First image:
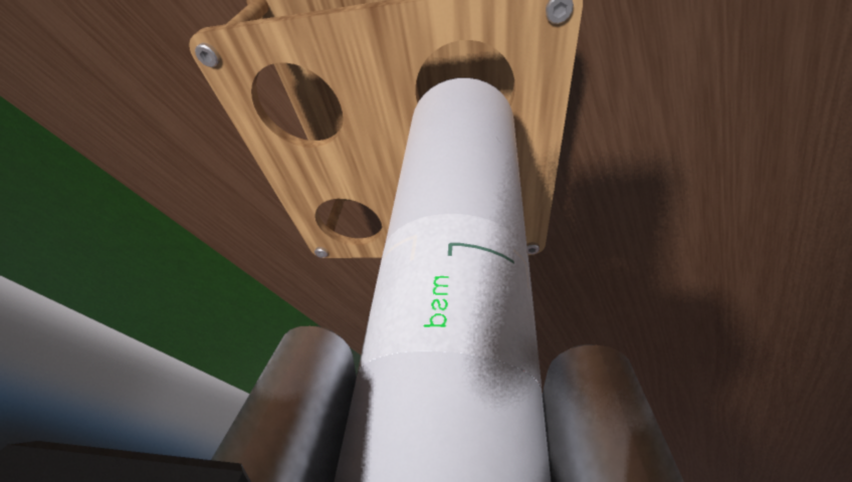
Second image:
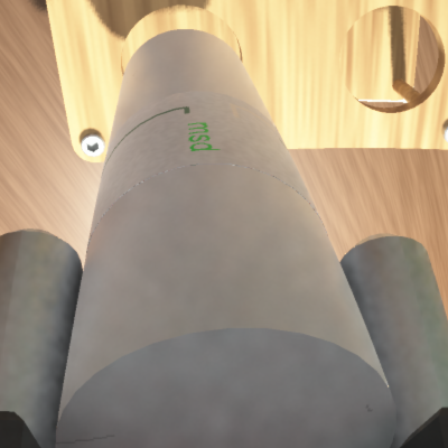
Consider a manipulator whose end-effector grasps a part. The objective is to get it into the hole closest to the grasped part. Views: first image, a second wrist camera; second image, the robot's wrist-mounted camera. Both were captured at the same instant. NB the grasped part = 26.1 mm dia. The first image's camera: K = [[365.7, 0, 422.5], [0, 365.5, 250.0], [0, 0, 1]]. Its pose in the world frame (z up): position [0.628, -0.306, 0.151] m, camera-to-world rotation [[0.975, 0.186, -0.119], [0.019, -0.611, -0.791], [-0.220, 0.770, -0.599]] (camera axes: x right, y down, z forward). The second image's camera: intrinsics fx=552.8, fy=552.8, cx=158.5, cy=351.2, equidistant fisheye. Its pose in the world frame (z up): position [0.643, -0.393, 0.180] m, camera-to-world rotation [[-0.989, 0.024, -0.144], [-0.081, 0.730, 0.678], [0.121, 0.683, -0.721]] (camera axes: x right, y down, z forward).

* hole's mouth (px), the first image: (464, 93)
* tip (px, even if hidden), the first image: (462, 126)
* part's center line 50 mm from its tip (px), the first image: (452, 286)
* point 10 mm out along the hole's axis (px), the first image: (463, 111)
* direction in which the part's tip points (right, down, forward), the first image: [0.10, -0.77, 0.63]
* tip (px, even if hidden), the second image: (185, 87)
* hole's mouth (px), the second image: (181, 63)
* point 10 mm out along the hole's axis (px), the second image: (183, 73)
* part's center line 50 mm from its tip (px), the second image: (199, 196)
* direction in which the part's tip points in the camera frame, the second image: [0.00, -0.70, 0.72]
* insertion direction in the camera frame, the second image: [0.00, -0.70, 0.72]
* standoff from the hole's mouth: 18.5 mm
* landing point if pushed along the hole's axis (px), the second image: (181, 65)
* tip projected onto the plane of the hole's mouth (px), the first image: (464, 90)
